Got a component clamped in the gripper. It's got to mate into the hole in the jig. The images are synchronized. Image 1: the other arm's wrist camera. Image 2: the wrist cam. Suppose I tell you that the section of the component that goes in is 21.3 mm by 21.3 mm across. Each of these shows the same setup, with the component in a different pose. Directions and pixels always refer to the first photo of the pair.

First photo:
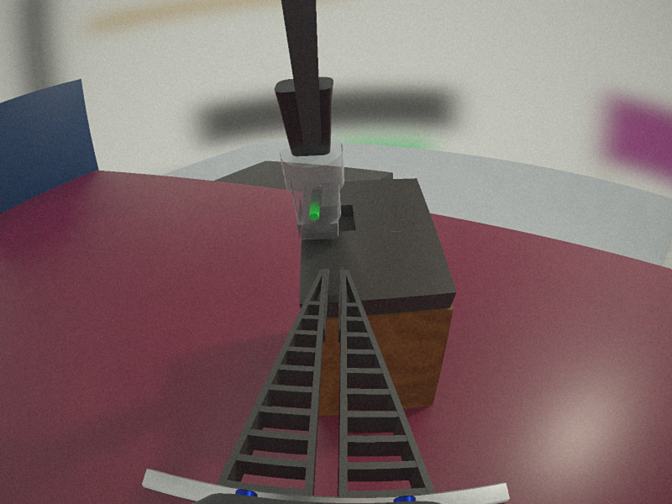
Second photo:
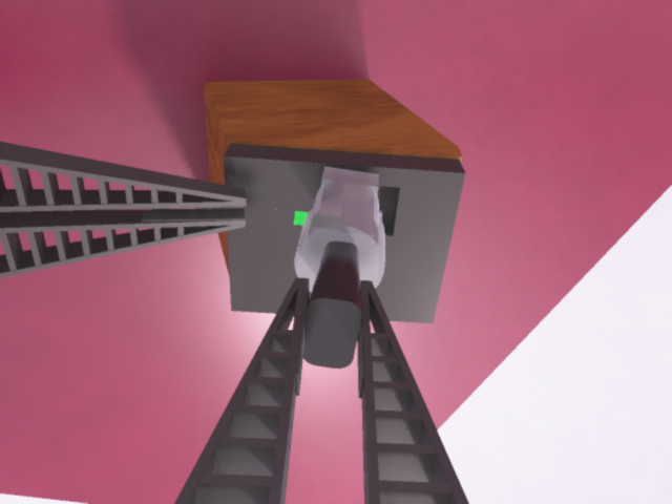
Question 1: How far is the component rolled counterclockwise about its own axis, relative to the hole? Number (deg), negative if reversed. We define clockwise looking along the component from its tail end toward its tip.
-3
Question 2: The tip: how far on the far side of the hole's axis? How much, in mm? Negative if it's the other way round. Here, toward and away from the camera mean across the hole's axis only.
-9
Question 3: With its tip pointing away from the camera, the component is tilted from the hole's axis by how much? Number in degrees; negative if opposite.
3
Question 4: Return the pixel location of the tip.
(319, 225)

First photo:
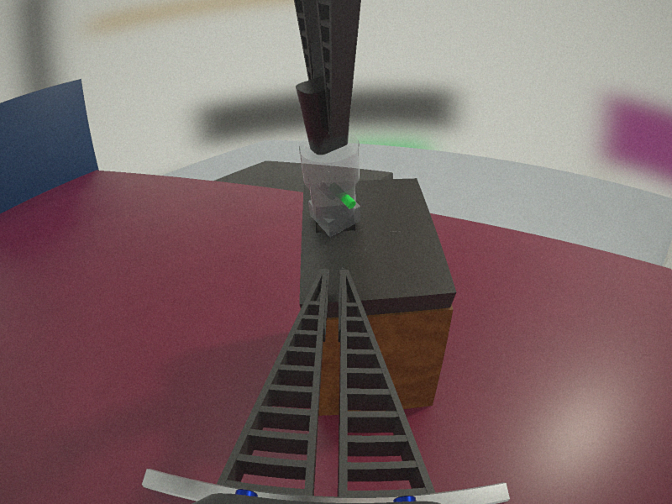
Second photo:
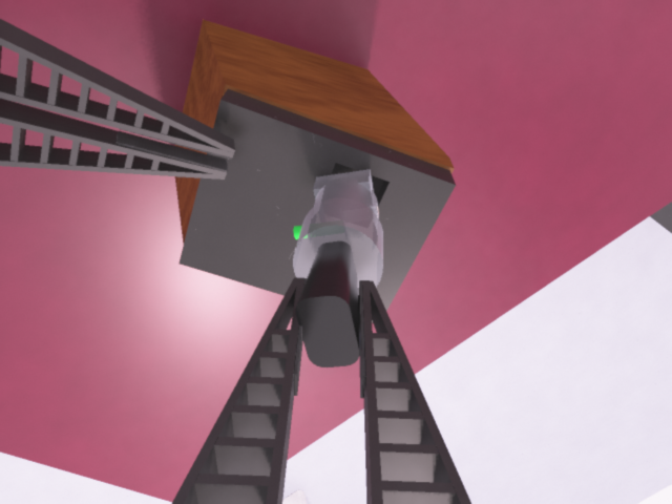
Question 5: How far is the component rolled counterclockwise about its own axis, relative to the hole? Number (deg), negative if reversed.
31
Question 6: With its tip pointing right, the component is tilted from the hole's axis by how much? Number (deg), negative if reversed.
0
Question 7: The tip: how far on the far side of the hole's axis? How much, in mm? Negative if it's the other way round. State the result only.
-2
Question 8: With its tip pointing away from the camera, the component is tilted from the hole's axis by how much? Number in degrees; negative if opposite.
4
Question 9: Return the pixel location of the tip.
(335, 219)

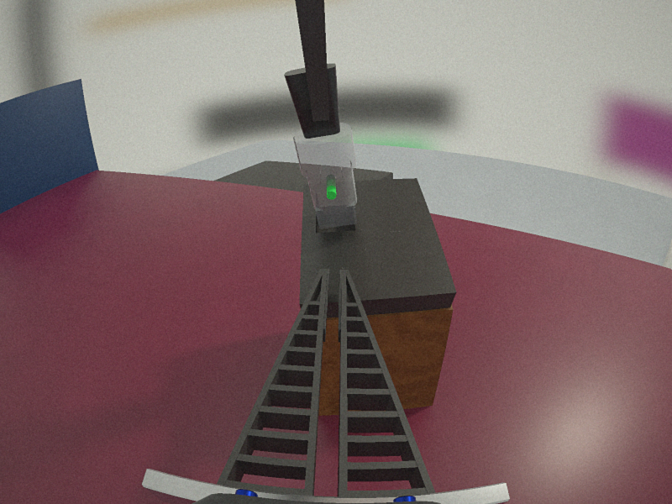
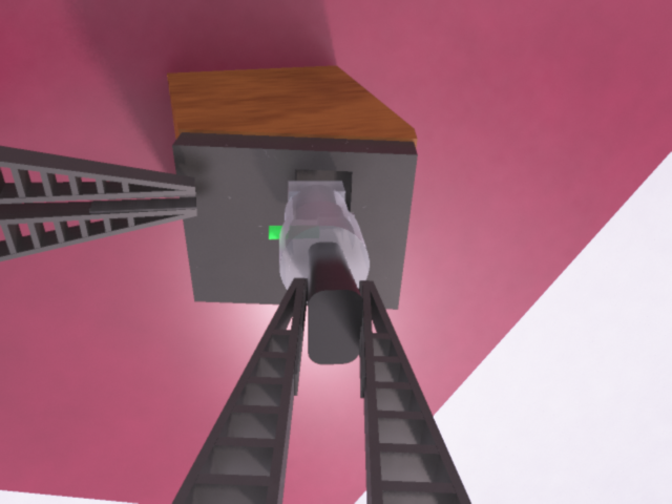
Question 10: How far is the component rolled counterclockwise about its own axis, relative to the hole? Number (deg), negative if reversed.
0
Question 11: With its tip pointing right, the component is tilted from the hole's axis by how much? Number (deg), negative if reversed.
6
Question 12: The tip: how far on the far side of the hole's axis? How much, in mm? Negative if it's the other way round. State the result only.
-3
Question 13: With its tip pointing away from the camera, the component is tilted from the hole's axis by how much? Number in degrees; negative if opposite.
-7
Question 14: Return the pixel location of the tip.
(337, 216)
